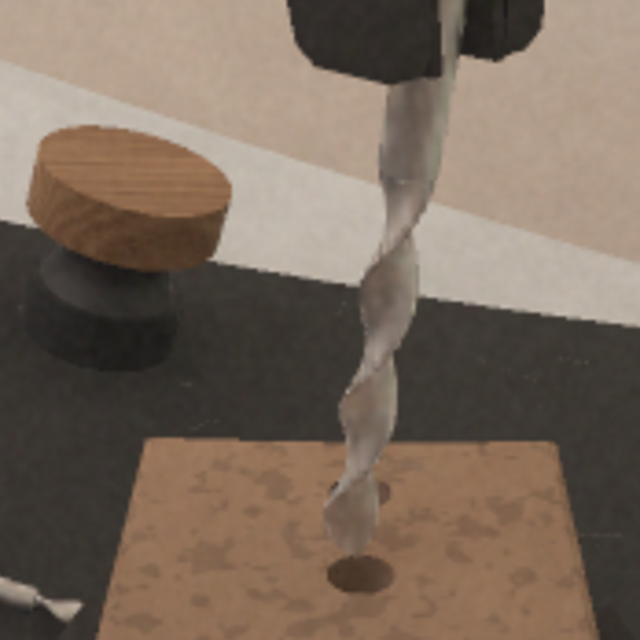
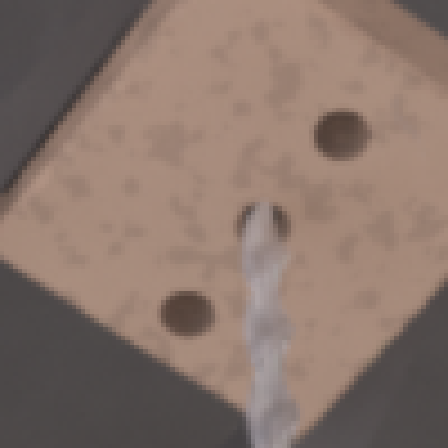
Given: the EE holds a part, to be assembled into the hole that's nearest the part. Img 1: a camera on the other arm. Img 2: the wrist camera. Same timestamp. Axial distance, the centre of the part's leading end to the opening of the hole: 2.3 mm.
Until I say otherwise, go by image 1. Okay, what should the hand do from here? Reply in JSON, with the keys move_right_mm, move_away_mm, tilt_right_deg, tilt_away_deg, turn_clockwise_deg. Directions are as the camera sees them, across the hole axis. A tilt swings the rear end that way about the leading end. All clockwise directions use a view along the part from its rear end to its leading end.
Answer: {"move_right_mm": 1.3, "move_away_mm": -1.8, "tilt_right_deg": -7, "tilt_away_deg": 7, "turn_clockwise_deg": 0}
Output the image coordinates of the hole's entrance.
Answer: [360, 574]
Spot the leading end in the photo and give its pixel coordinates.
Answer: [345, 540]
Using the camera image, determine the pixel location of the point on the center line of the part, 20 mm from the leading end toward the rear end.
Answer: [377, 355]
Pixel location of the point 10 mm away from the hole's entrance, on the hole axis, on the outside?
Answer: [362, 478]
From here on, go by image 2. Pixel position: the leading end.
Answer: [263, 218]
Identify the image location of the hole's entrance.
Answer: [263, 227]
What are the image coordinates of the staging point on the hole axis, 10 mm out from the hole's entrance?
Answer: [264, 275]
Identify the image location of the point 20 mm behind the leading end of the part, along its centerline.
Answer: [270, 349]
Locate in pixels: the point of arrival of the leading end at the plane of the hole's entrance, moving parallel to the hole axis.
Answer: [263, 208]
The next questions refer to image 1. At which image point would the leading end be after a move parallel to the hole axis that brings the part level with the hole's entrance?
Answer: [345, 562]
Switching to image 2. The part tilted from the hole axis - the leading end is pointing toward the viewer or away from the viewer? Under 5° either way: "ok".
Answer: toward
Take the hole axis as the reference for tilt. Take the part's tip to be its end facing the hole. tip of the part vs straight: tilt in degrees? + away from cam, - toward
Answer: -9.6°
